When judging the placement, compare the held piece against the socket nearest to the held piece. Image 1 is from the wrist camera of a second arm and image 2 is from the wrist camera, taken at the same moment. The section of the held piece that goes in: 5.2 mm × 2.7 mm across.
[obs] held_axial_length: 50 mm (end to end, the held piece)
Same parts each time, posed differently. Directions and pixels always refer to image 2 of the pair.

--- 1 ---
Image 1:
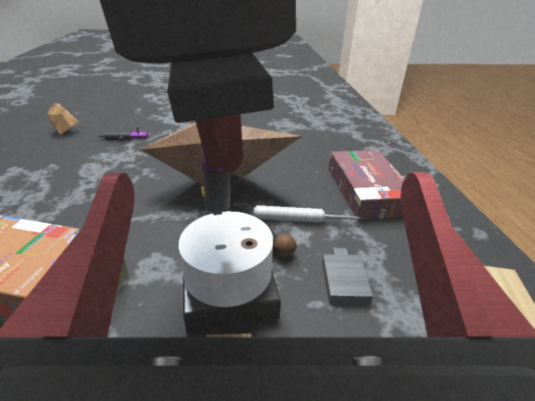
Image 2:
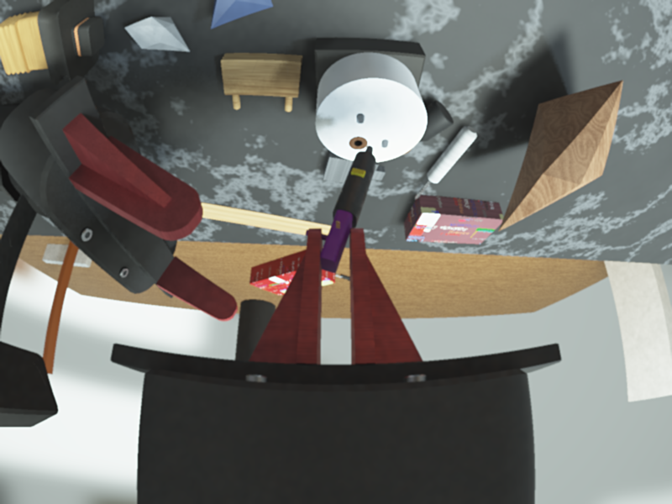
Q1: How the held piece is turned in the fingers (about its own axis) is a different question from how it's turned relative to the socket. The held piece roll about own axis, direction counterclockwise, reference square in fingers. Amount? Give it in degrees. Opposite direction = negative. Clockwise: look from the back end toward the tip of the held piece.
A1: +2

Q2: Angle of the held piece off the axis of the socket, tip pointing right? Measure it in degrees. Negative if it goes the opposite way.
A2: +18
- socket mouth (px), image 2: [360, 118]
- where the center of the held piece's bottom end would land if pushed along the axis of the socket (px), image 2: [366, 118]

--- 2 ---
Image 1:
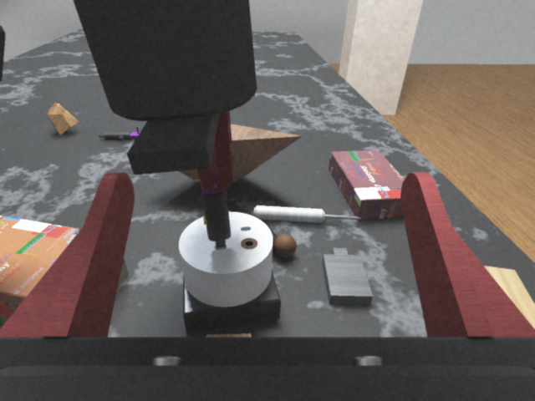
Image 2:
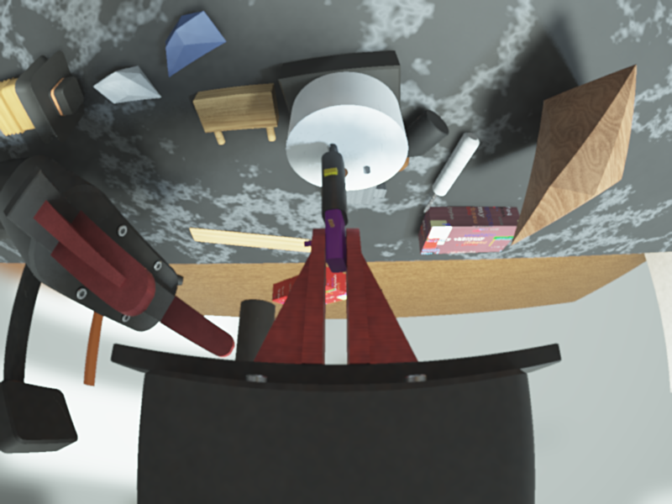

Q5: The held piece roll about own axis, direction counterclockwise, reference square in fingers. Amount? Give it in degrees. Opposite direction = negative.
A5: +11

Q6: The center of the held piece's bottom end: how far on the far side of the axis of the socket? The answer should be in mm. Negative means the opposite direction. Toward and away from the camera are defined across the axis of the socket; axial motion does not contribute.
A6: 0

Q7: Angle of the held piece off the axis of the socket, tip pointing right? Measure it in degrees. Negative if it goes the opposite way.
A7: -2
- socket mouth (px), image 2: [332, 149]
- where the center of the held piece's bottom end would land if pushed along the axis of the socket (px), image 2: [332, 149]

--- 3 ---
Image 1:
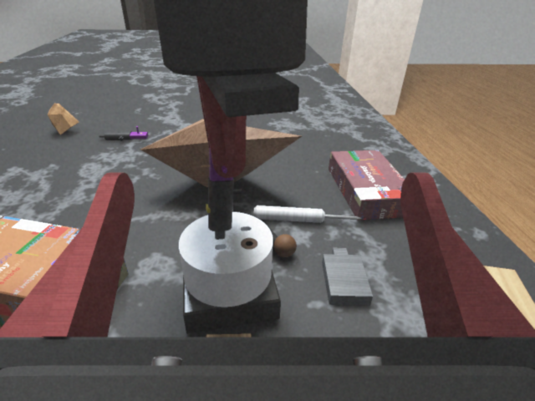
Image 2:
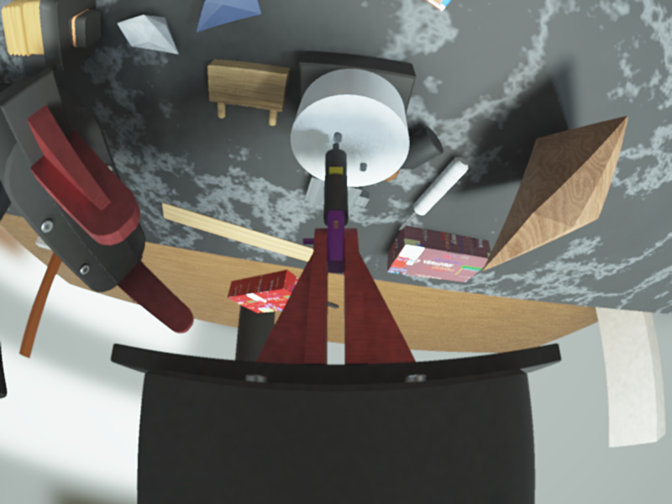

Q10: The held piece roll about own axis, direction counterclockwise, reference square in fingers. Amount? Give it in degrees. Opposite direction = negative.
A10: 0

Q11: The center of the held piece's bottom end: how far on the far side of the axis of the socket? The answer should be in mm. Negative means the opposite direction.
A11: 0

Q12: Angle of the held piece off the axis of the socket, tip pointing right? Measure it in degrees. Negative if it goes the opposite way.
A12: -5
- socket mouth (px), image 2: [337, 138]
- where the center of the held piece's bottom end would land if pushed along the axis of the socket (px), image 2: [337, 138]
